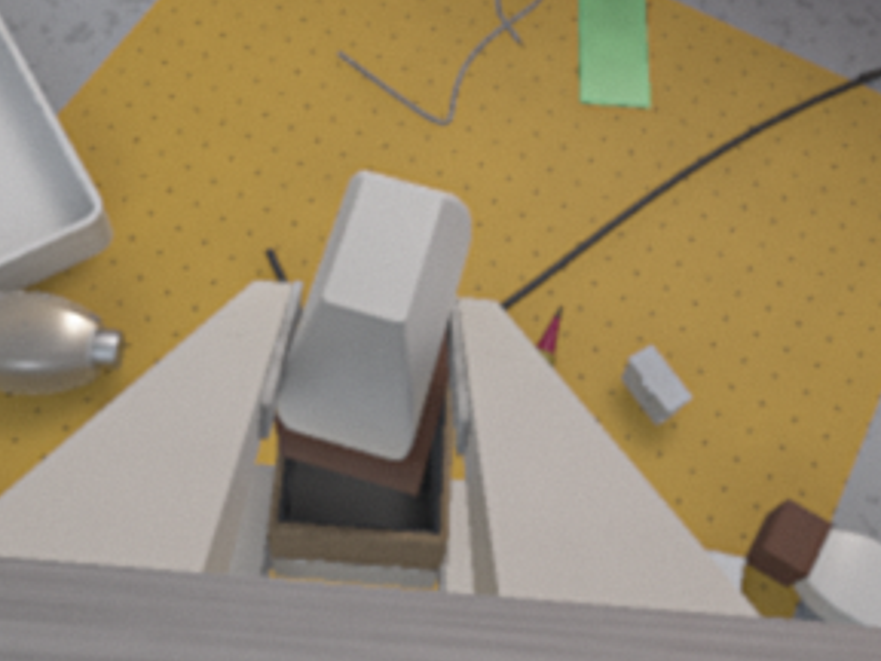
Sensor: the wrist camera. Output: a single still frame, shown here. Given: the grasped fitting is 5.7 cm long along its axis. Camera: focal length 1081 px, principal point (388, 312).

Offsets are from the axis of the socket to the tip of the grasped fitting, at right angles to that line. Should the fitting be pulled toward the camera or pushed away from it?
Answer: pulled

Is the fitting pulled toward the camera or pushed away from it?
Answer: pushed

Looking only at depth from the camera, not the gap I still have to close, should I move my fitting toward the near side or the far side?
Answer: Toward the near side.

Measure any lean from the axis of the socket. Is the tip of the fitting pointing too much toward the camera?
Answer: No

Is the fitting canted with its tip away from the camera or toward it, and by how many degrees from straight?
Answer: Tip away from the camera, 5°

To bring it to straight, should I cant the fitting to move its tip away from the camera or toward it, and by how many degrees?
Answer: Tip toward the camera, 5°

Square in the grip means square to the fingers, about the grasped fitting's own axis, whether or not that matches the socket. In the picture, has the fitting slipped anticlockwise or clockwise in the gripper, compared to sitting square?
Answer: clockwise

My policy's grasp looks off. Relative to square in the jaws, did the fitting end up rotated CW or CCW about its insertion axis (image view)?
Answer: CW

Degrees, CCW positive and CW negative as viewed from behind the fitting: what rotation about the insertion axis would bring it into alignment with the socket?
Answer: 12°
